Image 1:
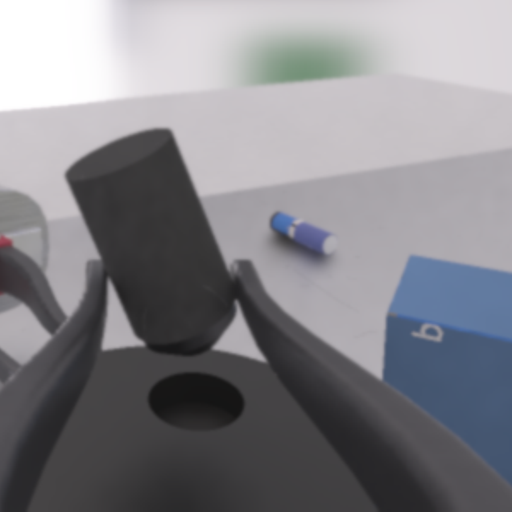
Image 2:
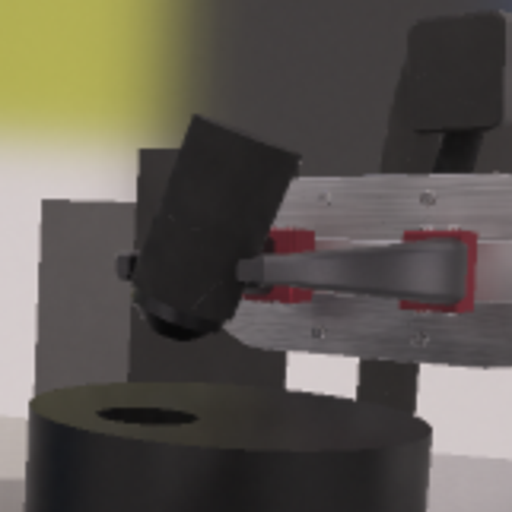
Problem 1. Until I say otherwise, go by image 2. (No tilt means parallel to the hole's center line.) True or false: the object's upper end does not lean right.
false
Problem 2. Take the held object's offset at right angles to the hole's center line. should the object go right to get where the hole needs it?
no
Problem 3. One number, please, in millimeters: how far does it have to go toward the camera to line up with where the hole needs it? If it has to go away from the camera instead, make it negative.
+5.3 mm
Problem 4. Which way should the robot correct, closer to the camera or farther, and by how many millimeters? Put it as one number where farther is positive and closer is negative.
-5.3 mm
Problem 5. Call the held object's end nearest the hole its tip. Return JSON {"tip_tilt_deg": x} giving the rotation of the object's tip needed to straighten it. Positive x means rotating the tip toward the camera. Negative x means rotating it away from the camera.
{"tip_tilt_deg": 12}
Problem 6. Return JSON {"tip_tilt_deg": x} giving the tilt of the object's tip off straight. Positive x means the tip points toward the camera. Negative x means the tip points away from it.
{"tip_tilt_deg": -12}
